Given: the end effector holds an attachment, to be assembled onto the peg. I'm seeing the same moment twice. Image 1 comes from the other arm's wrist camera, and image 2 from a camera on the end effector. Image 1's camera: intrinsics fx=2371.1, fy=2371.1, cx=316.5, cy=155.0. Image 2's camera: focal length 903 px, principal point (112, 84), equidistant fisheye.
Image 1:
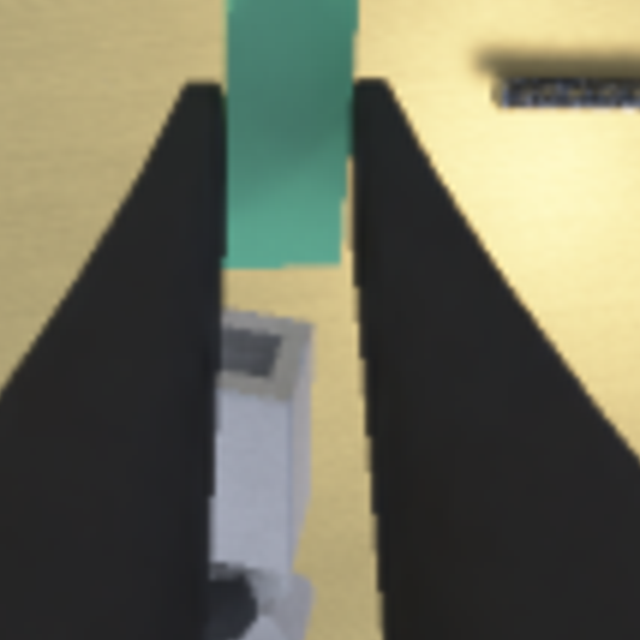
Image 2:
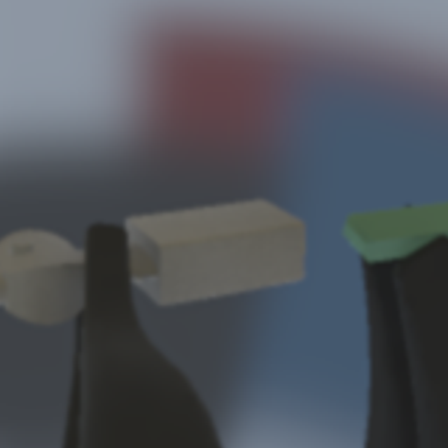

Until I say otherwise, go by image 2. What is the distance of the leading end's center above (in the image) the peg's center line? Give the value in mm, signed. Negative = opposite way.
2
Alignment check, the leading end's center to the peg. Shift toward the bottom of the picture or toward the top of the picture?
Down
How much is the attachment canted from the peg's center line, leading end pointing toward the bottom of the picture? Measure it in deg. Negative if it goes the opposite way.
-3
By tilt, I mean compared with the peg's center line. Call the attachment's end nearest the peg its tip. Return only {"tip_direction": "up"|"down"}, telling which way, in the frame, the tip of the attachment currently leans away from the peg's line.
{"tip_direction": "up"}
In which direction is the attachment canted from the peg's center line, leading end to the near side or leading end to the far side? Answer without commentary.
Near side
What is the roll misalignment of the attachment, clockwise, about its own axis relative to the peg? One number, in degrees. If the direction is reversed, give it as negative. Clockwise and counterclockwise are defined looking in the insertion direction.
-17
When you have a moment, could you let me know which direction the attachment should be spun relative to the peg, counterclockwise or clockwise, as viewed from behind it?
Clockwise
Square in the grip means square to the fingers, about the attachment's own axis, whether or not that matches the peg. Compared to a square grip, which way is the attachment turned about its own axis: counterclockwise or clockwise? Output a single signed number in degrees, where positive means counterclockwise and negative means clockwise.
17
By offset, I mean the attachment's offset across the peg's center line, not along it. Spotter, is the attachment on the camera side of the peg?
Yes
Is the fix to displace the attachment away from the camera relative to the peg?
Yes
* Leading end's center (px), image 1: (222, 348)
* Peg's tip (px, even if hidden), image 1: (280, 254)
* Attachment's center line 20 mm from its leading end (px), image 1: (225, 487)
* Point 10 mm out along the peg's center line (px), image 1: (277, 329)
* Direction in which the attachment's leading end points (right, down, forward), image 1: [0.02, -0.71, -0.71]
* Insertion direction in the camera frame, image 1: [0.04, -0.66, -0.75]
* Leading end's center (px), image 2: (282, 238)
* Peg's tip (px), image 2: (353, 238)
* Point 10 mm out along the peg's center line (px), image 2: (308, 244)
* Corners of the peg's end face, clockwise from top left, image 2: (345, 222), (365, 243), (362, 254), (342, 232)
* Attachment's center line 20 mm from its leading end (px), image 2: (172, 256)
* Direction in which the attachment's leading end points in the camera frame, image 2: [0.94, -0.07, 0.32]
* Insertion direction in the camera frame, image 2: [0.93, -0.02, 0.37]
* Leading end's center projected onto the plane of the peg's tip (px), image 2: (373, 227)
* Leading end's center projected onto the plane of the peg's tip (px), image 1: (224, 207)
